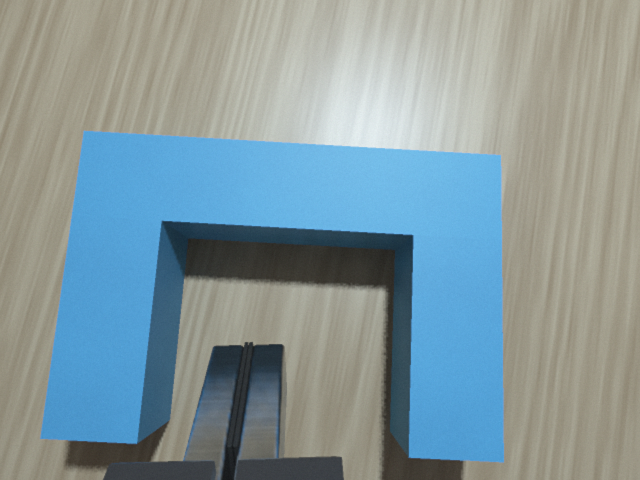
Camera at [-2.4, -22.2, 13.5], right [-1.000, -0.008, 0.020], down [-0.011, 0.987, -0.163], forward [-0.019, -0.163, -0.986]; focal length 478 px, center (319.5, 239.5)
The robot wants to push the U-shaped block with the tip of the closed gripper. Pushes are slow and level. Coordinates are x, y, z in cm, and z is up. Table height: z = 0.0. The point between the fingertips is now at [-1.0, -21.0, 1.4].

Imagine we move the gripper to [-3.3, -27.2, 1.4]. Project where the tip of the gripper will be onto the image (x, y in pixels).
[347, 127]

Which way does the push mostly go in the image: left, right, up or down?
up

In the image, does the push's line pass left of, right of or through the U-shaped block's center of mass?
Through it

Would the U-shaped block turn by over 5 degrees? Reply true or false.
false
